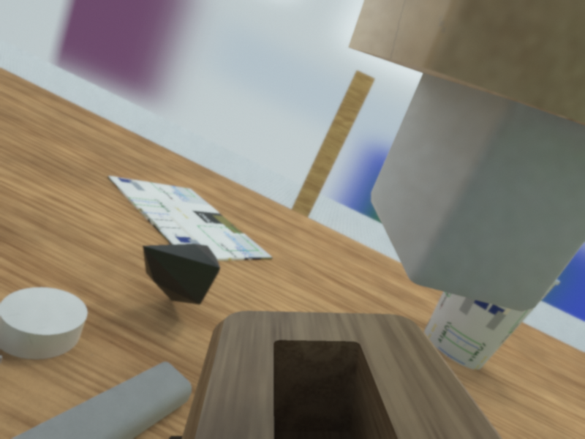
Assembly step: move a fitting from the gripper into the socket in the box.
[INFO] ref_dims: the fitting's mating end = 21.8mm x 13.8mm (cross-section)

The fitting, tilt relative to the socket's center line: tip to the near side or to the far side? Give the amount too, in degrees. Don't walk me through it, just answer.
8° to the far side
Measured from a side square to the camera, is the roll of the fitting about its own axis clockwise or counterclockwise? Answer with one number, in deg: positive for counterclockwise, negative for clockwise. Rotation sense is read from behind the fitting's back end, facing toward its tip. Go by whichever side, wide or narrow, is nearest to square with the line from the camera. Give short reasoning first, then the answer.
Across its tip, its midline runs from x=386, y=232 to x=481, y=259
Square to the camera, that would run from x=387, y=222 to x=487, y=272
So it's rolled about 31° counterclockwise
So: 31
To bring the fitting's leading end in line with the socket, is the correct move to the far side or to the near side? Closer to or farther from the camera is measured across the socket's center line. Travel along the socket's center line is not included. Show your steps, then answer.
Tip at x=434, y=246, socket at x=325, y=385
Gap along the axis ≈ 20.3 mm
Pushed straight in, it lands at x=413, y=386
Its miss has a component of 17.4 px to the far side
Scale that way ≈ 4.61 px/mm
Offset = 17.4 / 4.61 = 3.8 mm
So: Near side
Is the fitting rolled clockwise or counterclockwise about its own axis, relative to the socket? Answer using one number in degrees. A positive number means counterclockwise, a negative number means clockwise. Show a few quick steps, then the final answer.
Across its tip, its midline runs from x=386, y=232 to x=481, y=259
Matched to the socket, that would run from x=386, y=232 to x=481, y=259
So it's rolled about 0°
So: 0
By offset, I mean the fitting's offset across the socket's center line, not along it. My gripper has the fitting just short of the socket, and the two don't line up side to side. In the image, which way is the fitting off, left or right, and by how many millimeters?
Right, 11.7 mm
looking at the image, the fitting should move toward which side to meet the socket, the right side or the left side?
the left side
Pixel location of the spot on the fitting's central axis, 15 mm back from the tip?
x=498, y=131
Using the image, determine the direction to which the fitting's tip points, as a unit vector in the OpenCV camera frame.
[-0.29, 0.85, 0.43]
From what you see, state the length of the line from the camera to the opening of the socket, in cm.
5.6 cm
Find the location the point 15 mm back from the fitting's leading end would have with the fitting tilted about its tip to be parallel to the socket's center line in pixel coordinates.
x=453, y=122
